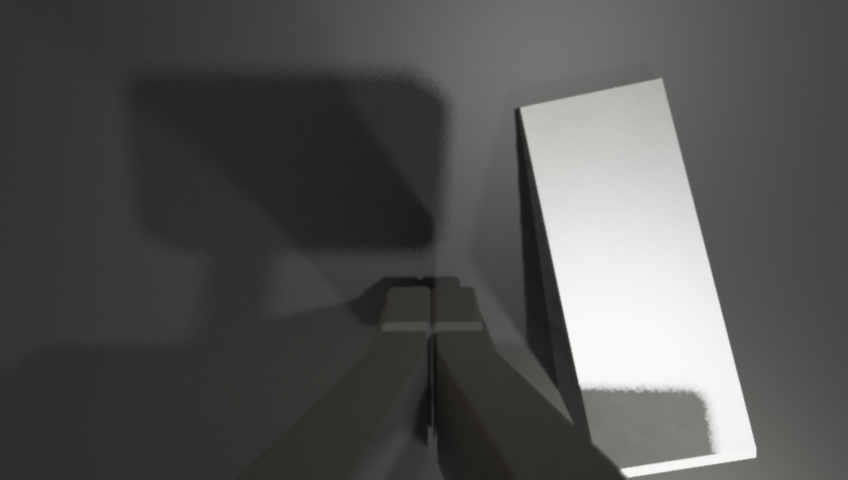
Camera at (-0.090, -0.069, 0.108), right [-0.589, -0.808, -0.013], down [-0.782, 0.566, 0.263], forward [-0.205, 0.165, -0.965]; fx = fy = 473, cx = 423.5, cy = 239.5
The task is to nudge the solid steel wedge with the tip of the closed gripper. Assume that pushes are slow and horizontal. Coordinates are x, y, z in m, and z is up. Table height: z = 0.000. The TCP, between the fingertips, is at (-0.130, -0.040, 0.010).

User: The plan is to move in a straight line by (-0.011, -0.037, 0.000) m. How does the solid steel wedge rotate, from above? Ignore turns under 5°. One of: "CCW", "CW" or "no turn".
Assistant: CW

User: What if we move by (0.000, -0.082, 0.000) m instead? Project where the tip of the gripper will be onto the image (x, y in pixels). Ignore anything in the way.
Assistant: (768, 119)

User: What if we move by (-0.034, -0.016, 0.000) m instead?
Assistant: (571, 413)

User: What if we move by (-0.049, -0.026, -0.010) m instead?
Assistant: (623, 406)

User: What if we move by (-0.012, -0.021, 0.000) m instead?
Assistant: (540, 330)
